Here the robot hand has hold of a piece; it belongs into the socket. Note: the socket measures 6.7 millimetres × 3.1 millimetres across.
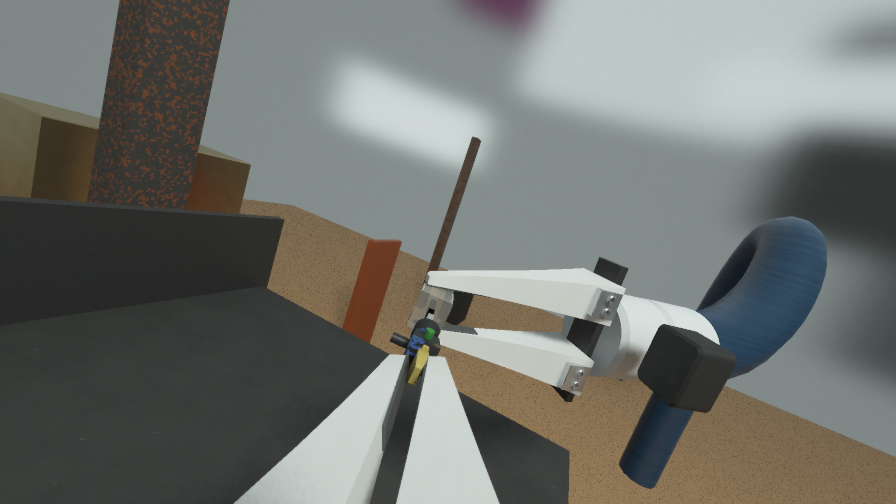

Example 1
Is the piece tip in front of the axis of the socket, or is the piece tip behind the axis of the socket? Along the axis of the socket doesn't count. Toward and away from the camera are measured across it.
In front
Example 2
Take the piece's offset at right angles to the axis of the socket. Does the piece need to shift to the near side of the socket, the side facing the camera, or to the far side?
far
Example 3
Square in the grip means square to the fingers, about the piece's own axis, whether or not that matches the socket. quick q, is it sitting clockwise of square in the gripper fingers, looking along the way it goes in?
yes
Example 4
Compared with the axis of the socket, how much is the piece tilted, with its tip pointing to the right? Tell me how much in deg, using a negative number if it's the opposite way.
0
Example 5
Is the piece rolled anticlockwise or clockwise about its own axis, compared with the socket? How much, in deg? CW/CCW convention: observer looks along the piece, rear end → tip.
1 degree clockwise
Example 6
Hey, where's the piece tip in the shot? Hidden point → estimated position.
x=428, y=319
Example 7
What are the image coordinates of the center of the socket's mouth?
x=429, y=315
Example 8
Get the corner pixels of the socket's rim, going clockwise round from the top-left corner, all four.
x=429, y=308, x=434, y=310, x=429, y=322, x=423, y=319
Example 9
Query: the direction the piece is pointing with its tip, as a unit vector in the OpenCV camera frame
[0.03, -0.15, 0.99]
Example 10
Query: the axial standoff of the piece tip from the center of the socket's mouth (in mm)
10.3
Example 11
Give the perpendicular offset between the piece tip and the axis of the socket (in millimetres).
1.5
